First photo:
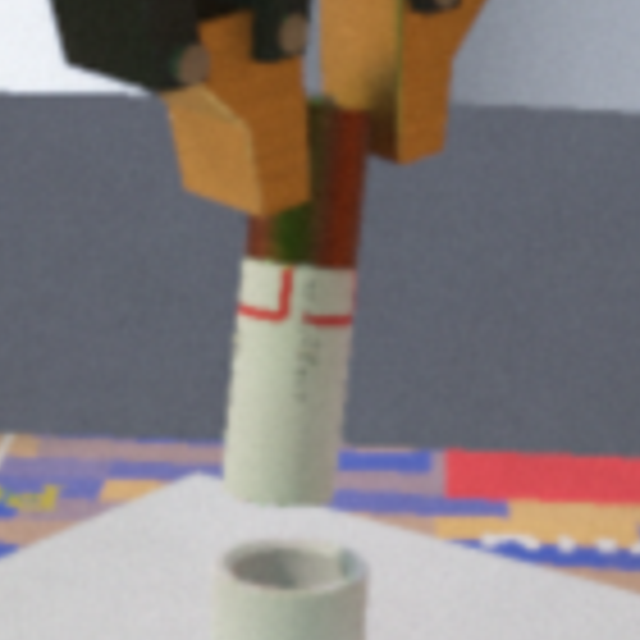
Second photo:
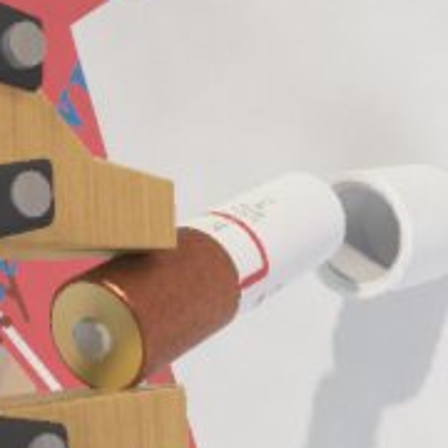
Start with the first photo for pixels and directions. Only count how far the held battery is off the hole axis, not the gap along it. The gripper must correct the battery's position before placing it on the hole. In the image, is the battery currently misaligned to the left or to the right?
To the left

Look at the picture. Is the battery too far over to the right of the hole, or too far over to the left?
left

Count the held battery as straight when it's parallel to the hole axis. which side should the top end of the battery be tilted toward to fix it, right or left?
left

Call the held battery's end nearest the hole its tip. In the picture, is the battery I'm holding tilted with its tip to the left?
Yes

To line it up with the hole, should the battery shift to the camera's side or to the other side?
the other side

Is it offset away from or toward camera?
Toward

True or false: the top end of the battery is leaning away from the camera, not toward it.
True

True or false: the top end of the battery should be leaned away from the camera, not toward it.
False

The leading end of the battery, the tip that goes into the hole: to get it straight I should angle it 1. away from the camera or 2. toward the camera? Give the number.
1
